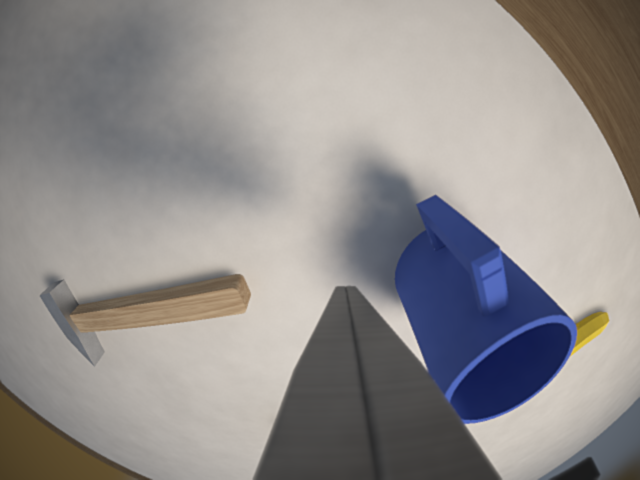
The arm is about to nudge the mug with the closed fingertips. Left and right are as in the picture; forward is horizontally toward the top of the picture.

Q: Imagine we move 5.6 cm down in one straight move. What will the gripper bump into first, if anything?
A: Nothing

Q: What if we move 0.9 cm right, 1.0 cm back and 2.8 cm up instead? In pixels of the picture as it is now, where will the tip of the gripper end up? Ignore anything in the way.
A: [378, 363]

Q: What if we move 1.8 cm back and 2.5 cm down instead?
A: [338, 292]

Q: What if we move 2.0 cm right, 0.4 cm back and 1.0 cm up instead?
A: [401, 314]

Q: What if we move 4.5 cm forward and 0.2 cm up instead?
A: [350, 174]

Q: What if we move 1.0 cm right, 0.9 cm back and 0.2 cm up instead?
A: [369, 312]

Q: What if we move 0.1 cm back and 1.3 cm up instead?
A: [348, 315]

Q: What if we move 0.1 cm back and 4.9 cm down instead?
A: [336, 240]

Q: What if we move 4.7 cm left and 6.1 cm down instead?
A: [253, 230]
